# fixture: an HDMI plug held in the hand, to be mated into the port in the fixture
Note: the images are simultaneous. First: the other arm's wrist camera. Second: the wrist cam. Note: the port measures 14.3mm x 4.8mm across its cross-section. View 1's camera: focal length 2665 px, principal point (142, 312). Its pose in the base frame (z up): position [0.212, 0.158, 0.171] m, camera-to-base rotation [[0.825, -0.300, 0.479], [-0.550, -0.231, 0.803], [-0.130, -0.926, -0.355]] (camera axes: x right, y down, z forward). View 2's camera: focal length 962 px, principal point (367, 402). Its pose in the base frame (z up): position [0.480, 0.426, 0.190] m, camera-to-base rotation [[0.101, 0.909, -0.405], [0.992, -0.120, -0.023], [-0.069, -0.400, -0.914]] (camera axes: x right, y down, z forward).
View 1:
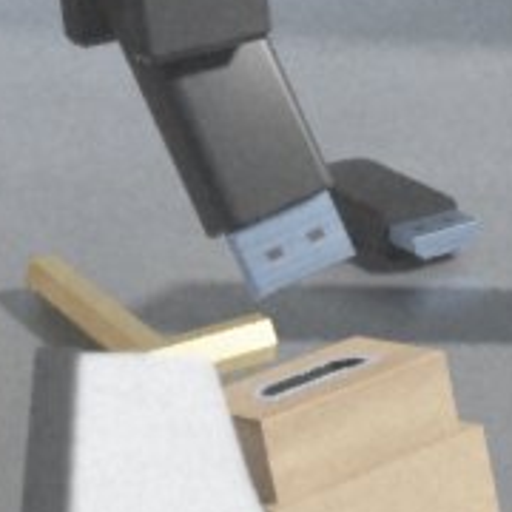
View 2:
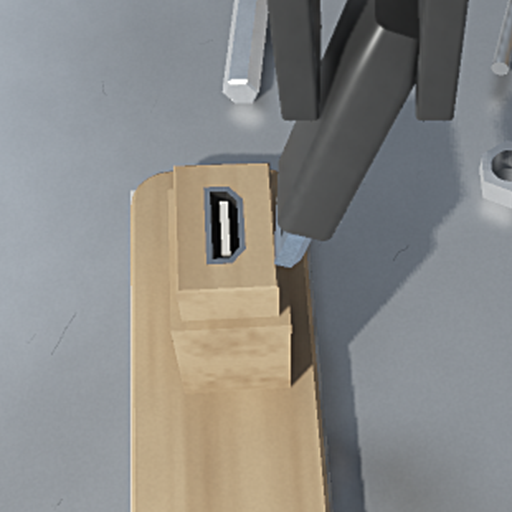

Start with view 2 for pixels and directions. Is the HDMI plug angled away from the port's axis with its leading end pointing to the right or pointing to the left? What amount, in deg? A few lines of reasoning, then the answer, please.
Leading end at (287, 234)
30 mm back along its center line: (350, 104)
If it were straight, that would be at (288, 111)
The difference has a component of 63.1 px to the right
At about 7.09 px/mm, that's 63.1 / 7.09 = 8.9 mm
Its tail end leans asin(8.9 / 30) = 17° that way, so its leading end points to the left
Answer: Left, 17 degrees

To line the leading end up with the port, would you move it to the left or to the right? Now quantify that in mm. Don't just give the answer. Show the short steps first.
Leading end at (287, 234), port at (224, 224)
Gap along the axis ≈ 8.7 mm
Pushed straight in, it lands at (287, 262)
Its miss has a component of 61.2 px to the right
Scale that way ≈ 5.69 px/mm
Offset = 61.2 / 5.69 = 10.8 mm
Answer: Left, 10.8 mm

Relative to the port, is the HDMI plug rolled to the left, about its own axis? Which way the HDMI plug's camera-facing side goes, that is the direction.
Yes

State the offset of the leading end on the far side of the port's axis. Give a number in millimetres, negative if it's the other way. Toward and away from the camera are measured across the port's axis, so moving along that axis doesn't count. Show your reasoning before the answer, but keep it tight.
View 2: leading end at (287, 234), port at (224, 224)
View 1: leading end at (302, 279), port at (310, 376)
Let g be the gap along the axis, d the offset away from view 2's camera, and s the offset to the right in view 2
s ≈ 10.8 mm
In view 2 it looks -2.4 mm out along the axis: 0.57 g + 0.82 d - 0.04 s = -2.4
In view 1 it looks 12.0 mm out along the axis: 0.96 g - 0.14 d + 0.23 s = 12.0
Solving: g = 8.7 mm, d = -8.4 mm
Answer: -8.4

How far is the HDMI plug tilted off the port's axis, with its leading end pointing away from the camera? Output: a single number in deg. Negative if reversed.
-5

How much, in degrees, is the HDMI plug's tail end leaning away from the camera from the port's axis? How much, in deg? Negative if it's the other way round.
5
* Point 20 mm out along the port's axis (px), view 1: (277, 216)
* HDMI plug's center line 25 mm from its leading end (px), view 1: (218, 94)
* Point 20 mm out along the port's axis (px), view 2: (217, 151)
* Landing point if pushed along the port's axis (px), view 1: (316, 345)

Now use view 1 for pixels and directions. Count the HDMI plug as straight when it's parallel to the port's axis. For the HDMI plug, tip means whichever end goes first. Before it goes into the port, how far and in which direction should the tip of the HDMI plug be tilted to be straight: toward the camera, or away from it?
12° away from the camera

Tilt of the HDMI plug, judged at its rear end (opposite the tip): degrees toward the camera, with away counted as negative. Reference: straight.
-12°
